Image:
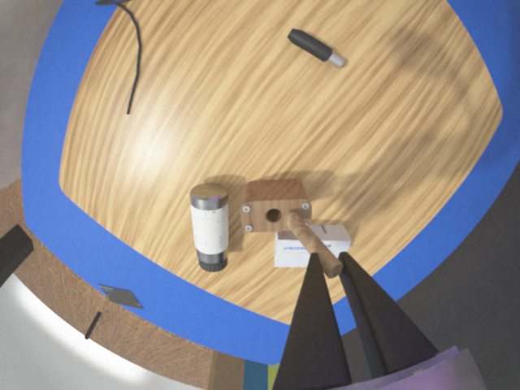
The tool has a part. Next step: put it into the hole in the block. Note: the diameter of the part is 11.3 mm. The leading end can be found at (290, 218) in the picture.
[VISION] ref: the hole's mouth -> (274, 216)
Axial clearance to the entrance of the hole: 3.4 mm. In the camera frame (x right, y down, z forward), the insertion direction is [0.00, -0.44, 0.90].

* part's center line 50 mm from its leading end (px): (326, 260)
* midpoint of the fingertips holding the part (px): (326, 259)
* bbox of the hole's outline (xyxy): [266, 209, 282, 222]
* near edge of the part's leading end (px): (290, 212)
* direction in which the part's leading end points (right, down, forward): [-0.34, -0.43, 0.84]
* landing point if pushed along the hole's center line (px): (290, 215)
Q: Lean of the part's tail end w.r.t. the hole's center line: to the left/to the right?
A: right
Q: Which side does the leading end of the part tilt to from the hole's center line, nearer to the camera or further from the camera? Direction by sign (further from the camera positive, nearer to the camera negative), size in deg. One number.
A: -4
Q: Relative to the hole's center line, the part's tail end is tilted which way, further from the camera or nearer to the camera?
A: further
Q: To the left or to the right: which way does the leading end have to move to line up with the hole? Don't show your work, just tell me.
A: left
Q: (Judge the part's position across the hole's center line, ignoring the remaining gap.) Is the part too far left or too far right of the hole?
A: right
